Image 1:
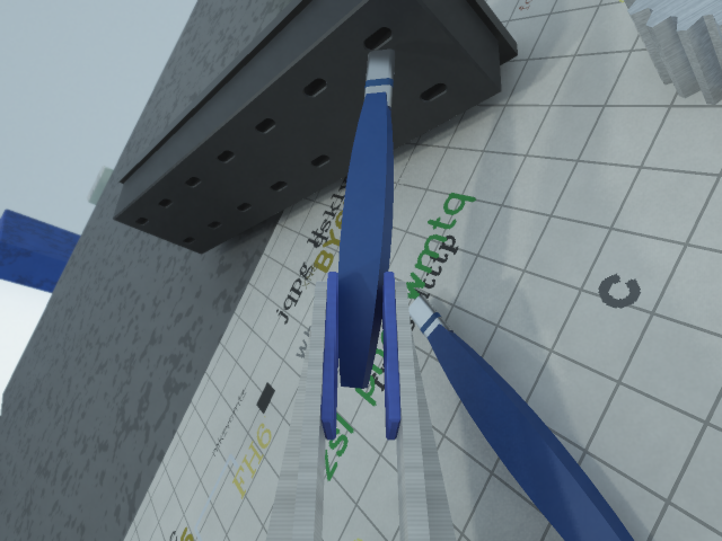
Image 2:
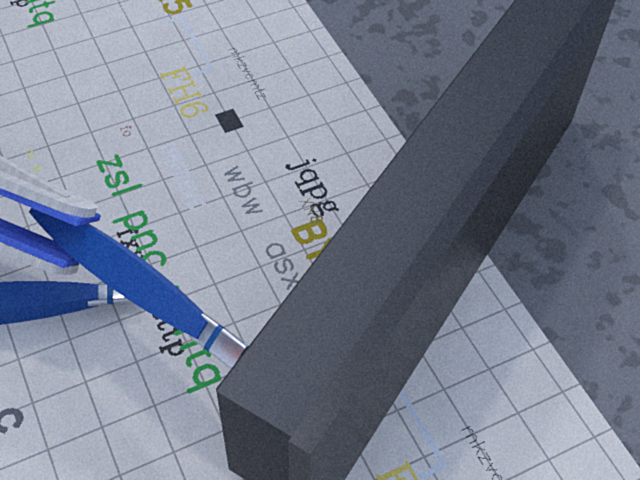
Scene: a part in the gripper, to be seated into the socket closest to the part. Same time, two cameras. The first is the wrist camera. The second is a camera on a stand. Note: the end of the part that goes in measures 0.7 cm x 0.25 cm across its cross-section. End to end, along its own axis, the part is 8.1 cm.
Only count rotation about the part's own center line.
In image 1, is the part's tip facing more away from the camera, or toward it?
Away

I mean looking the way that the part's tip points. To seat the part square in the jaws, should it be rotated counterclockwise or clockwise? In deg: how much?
Clockwise, 16°

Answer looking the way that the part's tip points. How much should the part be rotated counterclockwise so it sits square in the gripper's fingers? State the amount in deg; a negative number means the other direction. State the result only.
-16
